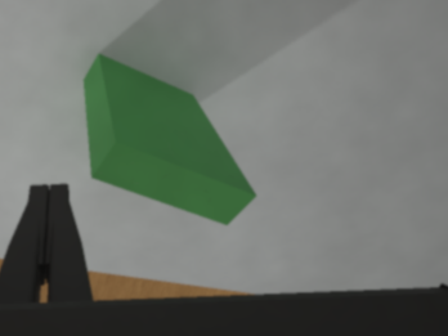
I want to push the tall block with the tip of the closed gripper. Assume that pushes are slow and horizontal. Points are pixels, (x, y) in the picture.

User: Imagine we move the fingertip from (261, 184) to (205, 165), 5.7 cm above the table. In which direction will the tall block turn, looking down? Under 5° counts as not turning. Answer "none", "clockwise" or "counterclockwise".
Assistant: none
